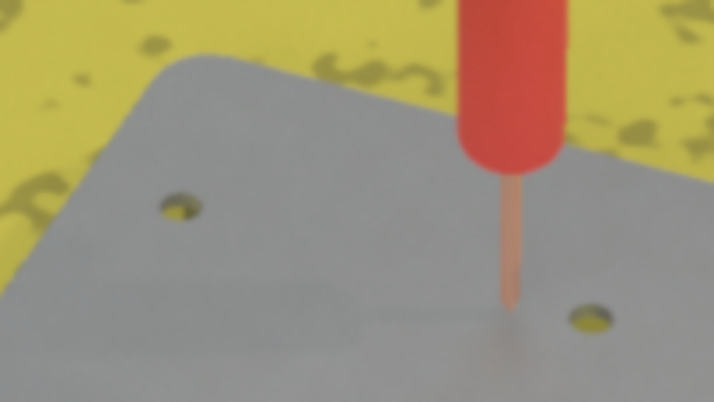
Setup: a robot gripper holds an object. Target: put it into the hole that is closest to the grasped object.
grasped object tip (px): [509, 312]
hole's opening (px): [591, 318]
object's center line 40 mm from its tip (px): [512, 68]
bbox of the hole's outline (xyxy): [568, 304, 613, 333]
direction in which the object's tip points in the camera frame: [0.04, 0.67, 0.74]
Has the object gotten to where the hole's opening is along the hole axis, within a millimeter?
yes
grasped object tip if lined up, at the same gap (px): [591, 317]
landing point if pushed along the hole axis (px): [509, 313]
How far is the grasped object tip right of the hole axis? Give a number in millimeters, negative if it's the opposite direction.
-8
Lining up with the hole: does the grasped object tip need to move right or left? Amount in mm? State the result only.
right, 8 mm
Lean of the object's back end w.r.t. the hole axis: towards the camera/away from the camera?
towards
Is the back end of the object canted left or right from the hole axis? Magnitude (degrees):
left, 1°
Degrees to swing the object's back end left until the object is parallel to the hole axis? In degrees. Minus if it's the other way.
-1
